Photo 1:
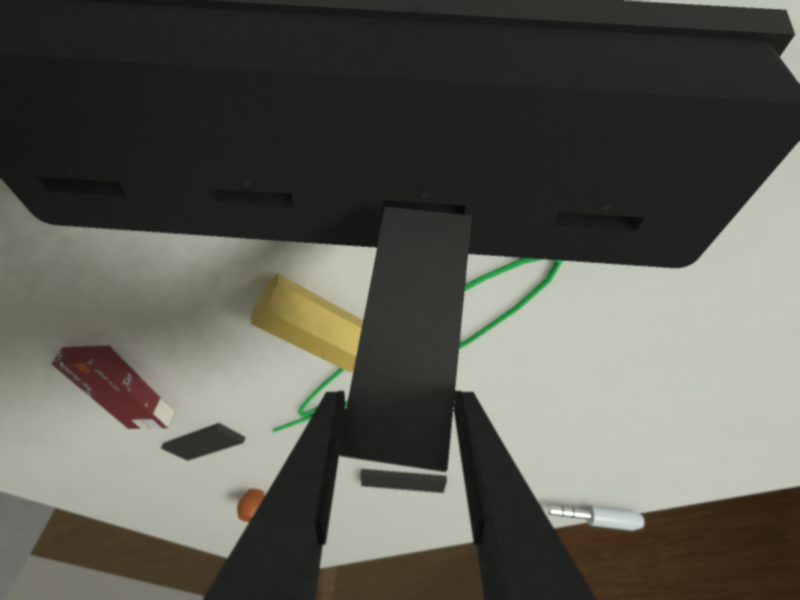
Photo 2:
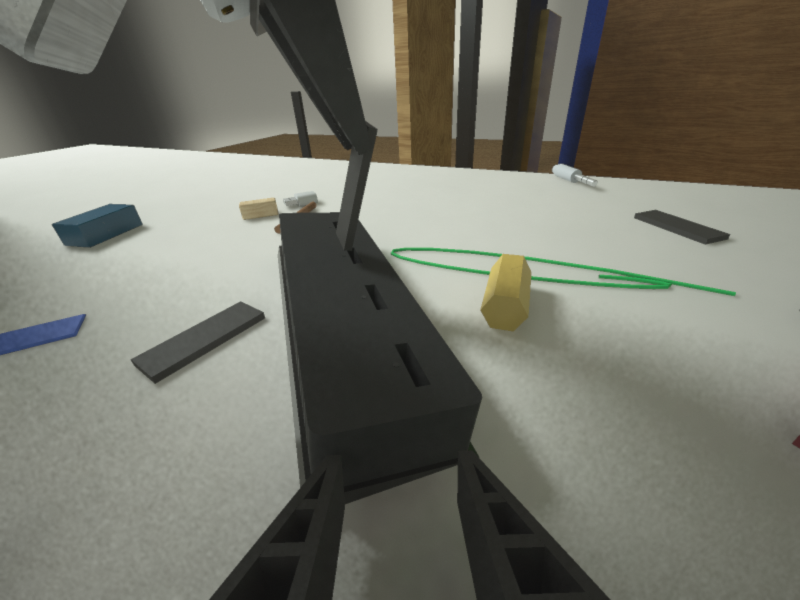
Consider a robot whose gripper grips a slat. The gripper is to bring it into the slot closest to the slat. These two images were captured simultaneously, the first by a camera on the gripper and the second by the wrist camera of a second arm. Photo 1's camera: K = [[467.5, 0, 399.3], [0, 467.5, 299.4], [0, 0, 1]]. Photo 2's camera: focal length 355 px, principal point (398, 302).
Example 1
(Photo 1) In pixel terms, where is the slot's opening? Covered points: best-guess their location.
(423, 209)
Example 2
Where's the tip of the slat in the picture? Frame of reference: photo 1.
(427, 215)
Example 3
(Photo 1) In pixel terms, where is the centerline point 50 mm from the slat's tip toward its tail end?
(397, 424)
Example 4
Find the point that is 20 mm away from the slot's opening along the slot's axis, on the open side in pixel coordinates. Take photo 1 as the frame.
(419, 270)
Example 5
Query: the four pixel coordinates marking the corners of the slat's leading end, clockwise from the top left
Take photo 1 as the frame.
(385, 206), (471, 215), (470, 224), (385, 216)
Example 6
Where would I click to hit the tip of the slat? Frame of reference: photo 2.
(343, 241)
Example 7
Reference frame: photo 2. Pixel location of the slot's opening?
(353, 255)
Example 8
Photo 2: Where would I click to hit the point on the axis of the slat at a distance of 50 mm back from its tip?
(363, 140)
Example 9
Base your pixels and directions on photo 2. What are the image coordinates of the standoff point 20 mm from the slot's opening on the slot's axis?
(354, 218)
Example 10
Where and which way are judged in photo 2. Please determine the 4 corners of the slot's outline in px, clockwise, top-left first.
(345, 247), (354, 247), (363, 263), (353, 263)
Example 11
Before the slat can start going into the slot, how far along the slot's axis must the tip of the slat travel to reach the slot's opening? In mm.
7.4 mm
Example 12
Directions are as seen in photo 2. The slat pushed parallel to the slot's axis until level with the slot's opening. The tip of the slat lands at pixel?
(343, 254)
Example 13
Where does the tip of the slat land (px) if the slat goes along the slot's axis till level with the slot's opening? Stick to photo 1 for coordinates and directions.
(429, 194)
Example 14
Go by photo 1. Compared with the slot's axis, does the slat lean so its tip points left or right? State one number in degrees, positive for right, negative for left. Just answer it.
4
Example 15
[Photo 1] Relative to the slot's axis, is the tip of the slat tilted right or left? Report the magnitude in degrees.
right, 4°
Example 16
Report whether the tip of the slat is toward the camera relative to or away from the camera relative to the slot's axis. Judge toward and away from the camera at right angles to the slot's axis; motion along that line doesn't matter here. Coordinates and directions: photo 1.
toward
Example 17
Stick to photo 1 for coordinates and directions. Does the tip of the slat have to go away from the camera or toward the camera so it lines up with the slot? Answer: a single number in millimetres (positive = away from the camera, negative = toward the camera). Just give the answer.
5.4
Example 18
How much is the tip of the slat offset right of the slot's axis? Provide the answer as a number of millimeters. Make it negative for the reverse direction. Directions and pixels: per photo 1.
1.2
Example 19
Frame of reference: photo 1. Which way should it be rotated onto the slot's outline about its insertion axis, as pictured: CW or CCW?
CW
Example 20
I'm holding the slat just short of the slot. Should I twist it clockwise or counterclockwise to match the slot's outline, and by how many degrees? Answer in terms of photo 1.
Clockwise, 2 degrees.
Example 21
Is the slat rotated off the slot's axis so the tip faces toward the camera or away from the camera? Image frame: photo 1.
toward
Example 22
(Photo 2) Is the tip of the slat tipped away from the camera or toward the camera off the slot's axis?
away
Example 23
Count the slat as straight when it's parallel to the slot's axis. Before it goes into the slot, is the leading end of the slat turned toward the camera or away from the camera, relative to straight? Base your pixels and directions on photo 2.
away
